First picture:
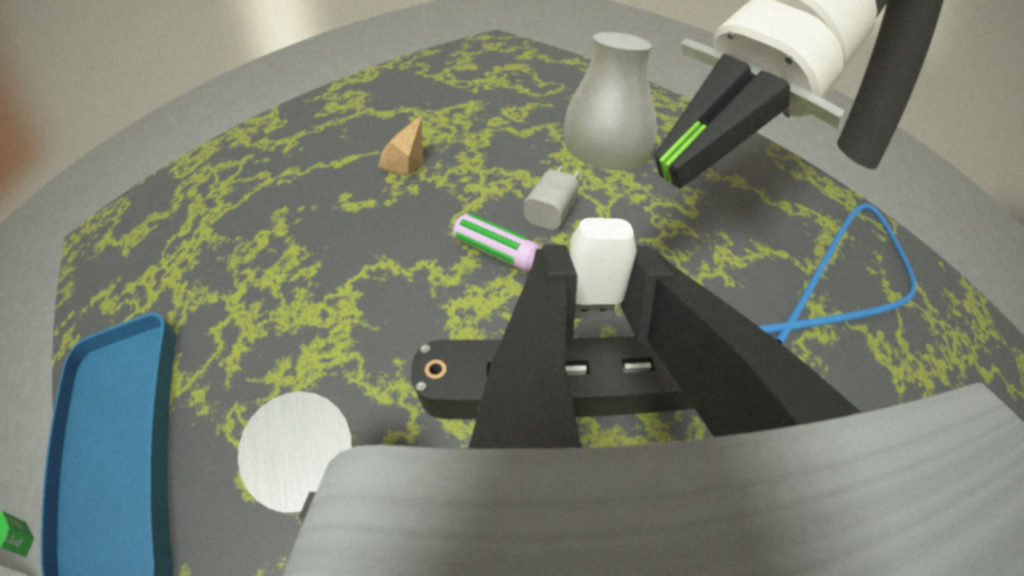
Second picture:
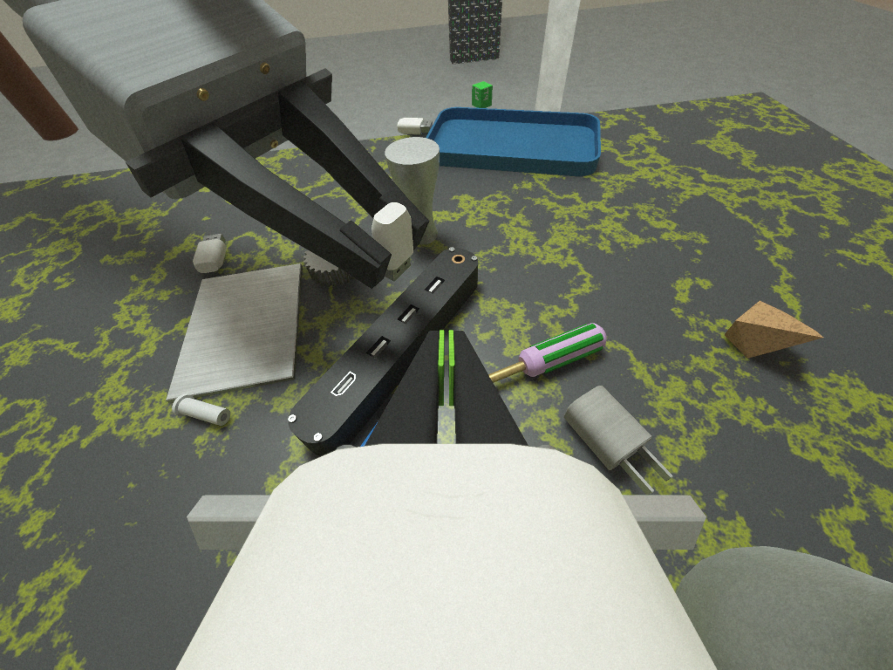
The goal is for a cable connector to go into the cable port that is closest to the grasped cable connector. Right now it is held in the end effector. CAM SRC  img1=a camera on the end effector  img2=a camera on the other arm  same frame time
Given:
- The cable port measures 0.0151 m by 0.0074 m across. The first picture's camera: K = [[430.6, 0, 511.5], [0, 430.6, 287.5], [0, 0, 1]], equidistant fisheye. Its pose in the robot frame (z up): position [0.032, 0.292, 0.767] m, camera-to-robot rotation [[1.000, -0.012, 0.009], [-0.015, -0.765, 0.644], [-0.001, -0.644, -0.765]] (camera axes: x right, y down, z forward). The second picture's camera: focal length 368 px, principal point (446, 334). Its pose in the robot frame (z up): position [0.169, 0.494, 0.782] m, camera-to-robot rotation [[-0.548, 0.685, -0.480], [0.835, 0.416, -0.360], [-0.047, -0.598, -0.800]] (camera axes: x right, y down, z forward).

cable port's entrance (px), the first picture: (572, 367)
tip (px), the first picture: (590, 312)
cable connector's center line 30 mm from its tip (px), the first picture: (603, 248)
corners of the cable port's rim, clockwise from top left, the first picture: (555, 360), (588, 359), (590, 374), (556, 375)
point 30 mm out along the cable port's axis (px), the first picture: (581, 328)
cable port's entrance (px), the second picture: (408, 313)
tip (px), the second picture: (397, 270)
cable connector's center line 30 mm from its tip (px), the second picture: (391, 227)
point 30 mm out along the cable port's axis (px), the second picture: (401, 280)
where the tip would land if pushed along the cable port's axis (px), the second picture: (407, 316)
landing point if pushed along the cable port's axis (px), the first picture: (577, 366)

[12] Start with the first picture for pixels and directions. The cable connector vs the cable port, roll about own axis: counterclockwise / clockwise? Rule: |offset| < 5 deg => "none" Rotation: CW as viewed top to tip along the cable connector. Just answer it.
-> none

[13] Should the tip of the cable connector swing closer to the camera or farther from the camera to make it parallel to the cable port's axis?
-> farther

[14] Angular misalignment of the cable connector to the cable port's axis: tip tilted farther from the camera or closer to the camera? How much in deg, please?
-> closer, 4 deg

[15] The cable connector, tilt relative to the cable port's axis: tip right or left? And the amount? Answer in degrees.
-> right, 1 deg

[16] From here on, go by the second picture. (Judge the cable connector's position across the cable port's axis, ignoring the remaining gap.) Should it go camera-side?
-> No.

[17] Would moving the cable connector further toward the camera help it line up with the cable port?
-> No
